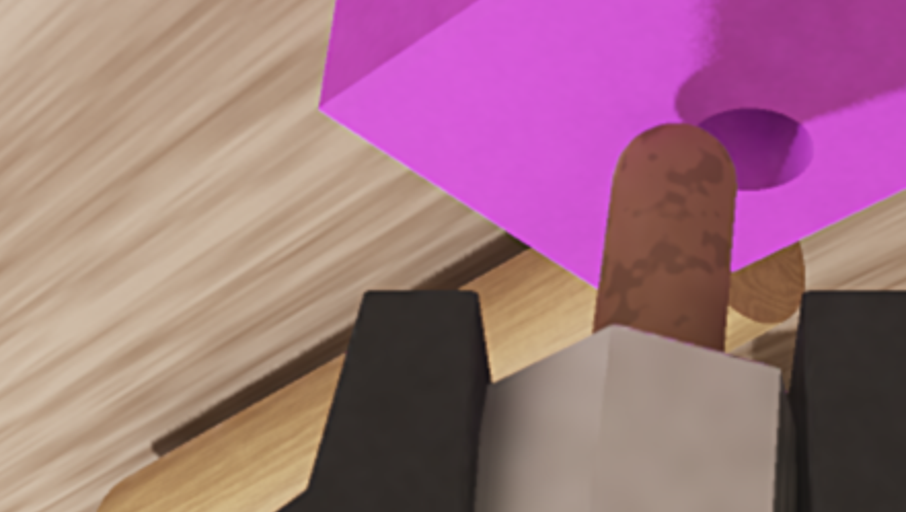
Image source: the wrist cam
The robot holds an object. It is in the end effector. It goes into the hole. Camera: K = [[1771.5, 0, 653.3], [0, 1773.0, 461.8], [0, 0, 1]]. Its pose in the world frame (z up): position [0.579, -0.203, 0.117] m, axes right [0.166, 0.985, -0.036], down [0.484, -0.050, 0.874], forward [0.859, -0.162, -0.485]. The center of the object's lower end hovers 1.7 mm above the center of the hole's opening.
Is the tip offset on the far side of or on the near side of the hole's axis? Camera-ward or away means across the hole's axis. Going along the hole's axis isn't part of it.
Near side

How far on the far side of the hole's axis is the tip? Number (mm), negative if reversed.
-3.0

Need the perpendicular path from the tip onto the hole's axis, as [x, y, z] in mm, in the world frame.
[3.7, 3.9, 0.0]

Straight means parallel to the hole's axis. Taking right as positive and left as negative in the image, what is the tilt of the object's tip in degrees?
2.8°

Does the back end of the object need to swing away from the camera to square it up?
Yes

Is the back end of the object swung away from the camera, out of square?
No

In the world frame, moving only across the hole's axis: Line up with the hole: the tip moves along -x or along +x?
+x

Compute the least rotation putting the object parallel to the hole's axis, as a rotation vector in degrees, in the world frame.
[-2, 4, 0]

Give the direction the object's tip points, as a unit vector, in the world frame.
[0.06, 0.04, -1.00]

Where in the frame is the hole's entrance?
(749, 150)

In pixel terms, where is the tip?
(679, 140)

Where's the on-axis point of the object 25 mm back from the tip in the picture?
(643, 481)

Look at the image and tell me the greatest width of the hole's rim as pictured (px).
130 px

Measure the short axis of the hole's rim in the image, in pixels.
83 px

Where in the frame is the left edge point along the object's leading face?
(651, 138)

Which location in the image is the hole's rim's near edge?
(751, 108)

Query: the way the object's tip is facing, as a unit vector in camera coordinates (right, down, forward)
[0.09, -0.84, 0.53]

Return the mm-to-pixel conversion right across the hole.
15.6

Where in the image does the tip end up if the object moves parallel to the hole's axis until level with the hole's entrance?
(680, 118)

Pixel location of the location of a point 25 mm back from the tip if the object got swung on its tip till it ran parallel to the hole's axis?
(666, 495)
